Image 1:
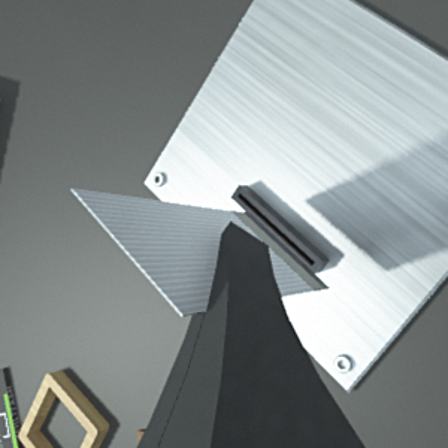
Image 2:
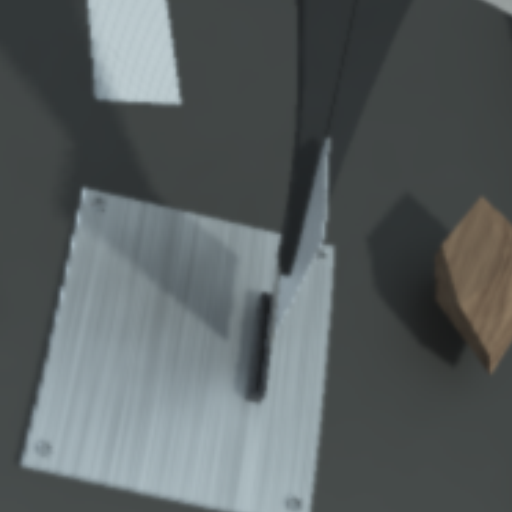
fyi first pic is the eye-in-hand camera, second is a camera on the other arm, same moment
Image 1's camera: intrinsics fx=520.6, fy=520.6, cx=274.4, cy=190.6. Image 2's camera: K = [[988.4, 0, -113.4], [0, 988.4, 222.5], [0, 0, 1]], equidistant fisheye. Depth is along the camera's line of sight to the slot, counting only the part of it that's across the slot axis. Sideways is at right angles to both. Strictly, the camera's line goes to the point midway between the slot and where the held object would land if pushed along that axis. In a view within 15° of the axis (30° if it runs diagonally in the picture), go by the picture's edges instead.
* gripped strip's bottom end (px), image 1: (287, 249)
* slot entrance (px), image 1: (273, 227)
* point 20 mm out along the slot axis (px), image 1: (232, 229)
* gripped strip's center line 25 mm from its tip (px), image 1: (238, 248)
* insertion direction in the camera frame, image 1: [0.48, 0.04, 0.88]
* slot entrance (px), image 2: (264, 343)
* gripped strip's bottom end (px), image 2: (271, 304)
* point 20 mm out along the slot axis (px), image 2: (286, 312)
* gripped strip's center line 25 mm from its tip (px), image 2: (292, 260)
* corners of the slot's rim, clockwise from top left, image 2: (267, 298), (270, 299), (260, 389), (256, 388)
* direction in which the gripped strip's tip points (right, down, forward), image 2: [0.11, 0.52, 0.84]
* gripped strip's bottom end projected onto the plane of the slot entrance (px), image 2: (265, 314)
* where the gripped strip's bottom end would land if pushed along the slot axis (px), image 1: (299, 247)
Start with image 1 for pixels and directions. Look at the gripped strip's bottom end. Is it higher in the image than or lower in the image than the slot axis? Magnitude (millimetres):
lower, 6 mm
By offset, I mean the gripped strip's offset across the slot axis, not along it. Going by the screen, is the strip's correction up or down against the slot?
The correction is up on the screen.
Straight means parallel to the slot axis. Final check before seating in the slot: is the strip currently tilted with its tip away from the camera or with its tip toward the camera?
It is tilted with its tip 3° away from the camera.
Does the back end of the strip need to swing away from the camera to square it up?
Yes
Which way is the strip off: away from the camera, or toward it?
toward
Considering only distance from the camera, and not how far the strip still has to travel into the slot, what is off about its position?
It is too close to the camera
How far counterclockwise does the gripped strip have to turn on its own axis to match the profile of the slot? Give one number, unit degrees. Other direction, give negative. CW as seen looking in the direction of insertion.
0
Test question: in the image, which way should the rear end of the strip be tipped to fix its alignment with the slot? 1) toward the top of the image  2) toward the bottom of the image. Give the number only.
2
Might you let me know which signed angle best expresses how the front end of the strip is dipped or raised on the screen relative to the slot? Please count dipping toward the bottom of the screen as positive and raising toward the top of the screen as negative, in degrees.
+3°
